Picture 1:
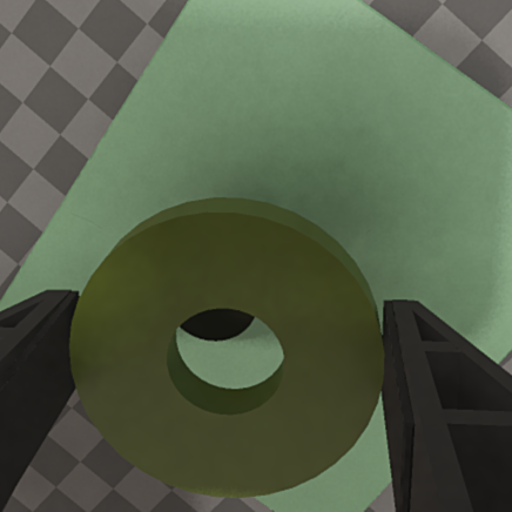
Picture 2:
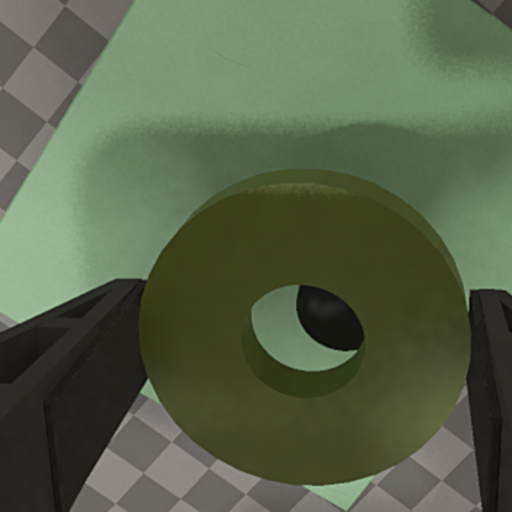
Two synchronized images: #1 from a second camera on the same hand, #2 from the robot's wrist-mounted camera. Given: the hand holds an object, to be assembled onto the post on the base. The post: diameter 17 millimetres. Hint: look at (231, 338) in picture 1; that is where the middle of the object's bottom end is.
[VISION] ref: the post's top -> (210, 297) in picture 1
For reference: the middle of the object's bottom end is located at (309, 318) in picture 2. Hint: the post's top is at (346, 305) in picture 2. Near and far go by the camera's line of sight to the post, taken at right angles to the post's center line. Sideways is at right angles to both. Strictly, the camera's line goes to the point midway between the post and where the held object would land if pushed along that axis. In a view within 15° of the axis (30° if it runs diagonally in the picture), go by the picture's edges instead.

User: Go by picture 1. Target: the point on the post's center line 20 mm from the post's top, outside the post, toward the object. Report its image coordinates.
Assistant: (180, 354)

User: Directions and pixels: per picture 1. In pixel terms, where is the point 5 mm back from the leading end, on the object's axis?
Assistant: (227, 354)

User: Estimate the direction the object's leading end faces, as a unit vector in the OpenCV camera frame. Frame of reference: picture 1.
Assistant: [0.06, -0.25, 0.97]

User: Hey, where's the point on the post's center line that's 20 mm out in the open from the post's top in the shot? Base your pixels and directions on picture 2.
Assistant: (345, 368)

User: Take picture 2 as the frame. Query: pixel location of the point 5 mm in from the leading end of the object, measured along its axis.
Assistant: (305, 333)

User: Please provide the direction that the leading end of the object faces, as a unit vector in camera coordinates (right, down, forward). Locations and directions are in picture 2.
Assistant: [0.06, -0.25, 0.97]

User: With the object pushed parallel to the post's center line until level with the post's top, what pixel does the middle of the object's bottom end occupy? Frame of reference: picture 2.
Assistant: (313, 291)

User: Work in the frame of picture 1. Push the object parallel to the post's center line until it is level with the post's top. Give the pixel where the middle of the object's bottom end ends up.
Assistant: (242, 312)

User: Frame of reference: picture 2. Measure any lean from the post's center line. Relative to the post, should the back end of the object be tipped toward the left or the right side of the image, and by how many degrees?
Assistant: Toward the right side, 4 degrees

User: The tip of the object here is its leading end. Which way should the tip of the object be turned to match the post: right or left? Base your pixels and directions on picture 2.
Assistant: Left

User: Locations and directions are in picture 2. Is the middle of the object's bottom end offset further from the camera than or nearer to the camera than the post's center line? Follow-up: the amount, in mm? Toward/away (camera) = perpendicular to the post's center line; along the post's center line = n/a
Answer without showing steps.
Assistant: 2.1 mm nearer

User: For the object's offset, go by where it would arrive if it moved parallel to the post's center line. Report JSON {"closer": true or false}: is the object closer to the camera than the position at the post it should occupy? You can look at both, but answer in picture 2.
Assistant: {"closer": true}

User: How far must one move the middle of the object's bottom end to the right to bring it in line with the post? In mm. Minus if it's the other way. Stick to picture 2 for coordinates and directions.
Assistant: 5.8

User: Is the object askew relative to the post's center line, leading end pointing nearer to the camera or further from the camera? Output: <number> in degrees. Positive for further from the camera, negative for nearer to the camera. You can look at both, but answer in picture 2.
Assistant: 0

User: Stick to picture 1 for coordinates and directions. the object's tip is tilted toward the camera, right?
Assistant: no
